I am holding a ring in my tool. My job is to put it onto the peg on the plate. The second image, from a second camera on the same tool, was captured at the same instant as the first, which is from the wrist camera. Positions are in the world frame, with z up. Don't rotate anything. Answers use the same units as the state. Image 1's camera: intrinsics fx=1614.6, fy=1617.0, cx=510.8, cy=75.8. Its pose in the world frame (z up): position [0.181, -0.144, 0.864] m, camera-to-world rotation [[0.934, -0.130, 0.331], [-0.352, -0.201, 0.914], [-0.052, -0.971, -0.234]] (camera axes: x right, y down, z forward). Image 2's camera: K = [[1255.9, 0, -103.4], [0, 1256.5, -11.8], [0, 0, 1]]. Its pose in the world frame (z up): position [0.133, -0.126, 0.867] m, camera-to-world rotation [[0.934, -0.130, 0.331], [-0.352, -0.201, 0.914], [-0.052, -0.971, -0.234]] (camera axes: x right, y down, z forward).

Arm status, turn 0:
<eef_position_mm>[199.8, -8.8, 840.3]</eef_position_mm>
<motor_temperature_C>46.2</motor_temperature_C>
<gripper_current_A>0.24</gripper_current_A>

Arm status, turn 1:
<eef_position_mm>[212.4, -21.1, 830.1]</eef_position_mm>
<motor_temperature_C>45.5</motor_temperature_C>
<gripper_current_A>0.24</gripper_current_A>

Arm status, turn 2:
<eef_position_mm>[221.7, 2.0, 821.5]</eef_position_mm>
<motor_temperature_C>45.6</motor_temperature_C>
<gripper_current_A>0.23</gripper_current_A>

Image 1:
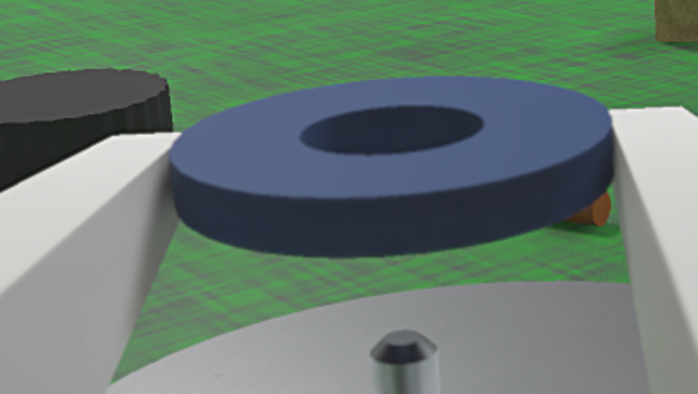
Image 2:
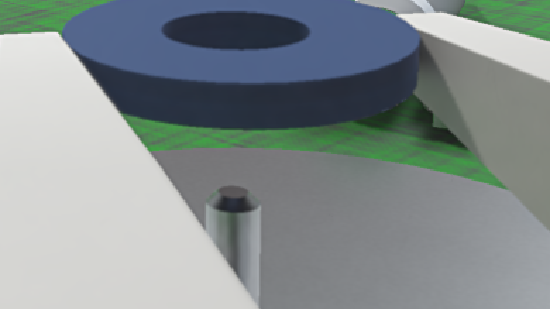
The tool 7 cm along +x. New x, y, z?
[291.7, 2.0, 821.5]
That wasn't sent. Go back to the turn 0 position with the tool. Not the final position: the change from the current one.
[-21.9, -10.8, 18.8]
